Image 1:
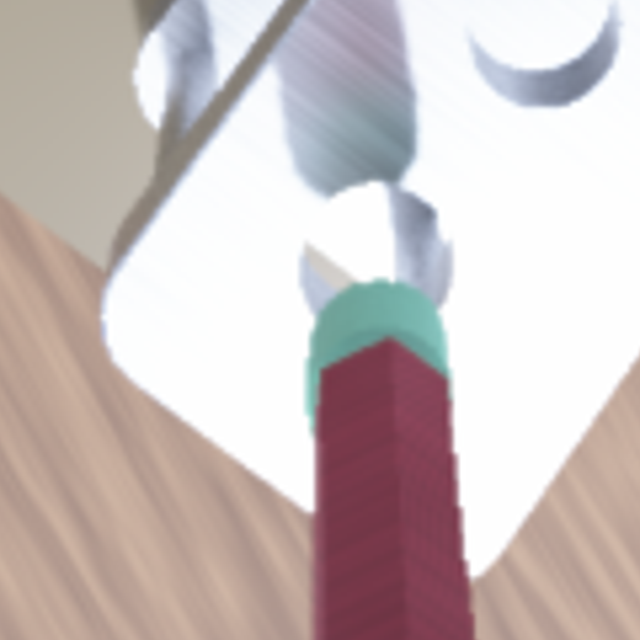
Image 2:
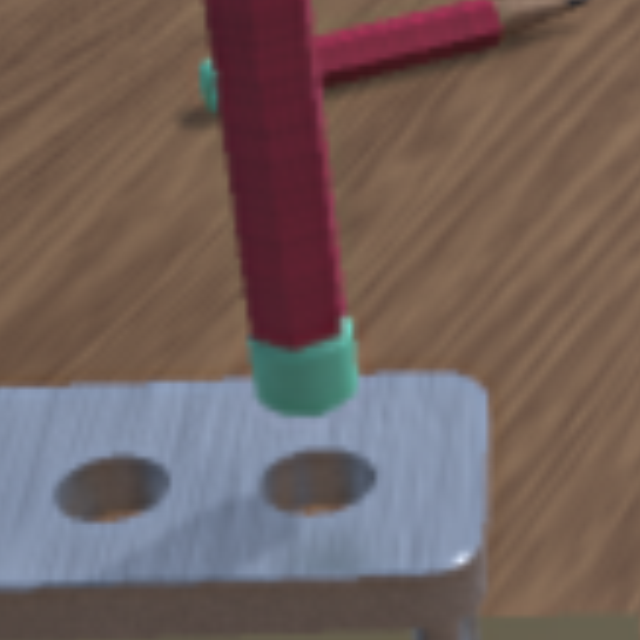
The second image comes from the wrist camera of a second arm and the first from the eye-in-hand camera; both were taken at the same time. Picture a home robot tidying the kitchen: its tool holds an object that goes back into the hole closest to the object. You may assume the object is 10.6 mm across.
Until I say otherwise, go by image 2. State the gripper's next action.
It's lined up and straight, so push it straight in.
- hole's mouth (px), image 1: (377,266)
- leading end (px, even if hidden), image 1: (377,345)
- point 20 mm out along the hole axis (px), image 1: (385,417)
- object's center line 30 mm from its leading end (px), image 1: (390,617)
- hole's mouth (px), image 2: (317,481)
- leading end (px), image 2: (307,395)
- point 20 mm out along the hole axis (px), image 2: (296,319)
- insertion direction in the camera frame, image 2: [0.05, 0.81, 0.58]
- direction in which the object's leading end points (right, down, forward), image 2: [0.05, 0.81, 0.58]
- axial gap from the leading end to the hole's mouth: 11 mm
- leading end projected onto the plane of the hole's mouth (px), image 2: (318,482)
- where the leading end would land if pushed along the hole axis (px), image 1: (373,267)
